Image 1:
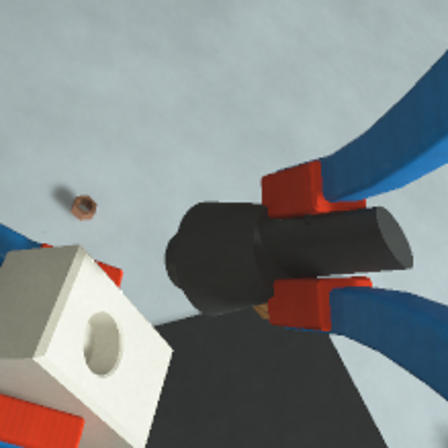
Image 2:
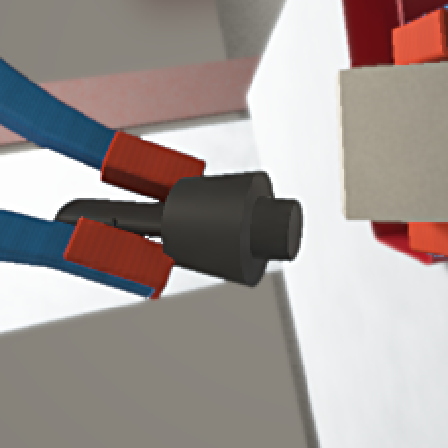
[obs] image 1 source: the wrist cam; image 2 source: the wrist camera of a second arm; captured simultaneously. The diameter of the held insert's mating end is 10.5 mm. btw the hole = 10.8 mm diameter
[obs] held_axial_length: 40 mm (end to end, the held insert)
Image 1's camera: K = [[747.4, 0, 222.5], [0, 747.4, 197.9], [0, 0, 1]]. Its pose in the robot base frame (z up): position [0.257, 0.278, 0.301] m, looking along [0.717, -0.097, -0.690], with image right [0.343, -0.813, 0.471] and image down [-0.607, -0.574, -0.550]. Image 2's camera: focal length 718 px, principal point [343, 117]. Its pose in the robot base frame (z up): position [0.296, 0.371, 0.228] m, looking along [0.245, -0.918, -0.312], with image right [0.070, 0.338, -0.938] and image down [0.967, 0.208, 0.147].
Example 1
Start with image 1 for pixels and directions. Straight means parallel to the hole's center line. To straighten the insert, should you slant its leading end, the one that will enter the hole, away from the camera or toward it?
toward
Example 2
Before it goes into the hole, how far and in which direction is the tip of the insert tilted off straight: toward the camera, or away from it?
9.9° away from the camera
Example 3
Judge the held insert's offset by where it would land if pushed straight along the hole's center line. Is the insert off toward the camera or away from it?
away
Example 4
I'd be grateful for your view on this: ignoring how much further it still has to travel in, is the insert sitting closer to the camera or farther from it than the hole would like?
farther
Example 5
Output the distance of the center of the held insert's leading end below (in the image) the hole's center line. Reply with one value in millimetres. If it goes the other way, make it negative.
-13.2
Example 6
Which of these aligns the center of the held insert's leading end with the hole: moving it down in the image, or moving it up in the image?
Down
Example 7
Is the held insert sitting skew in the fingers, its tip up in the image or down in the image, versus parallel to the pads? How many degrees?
Down, 2.2 deg
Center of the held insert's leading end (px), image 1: [183, 261]
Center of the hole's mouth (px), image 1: [104, 343]
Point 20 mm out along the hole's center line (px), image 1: [207, 340]
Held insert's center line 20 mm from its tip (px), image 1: [279, 250]
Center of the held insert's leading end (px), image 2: [295, 230]
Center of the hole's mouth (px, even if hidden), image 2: [363, 136]
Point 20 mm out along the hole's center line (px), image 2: [251, 139]
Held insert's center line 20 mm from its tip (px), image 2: [181, 221]
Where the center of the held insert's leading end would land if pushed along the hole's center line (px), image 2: [365, 232]
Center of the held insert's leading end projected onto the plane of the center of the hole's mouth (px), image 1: [126, 265]
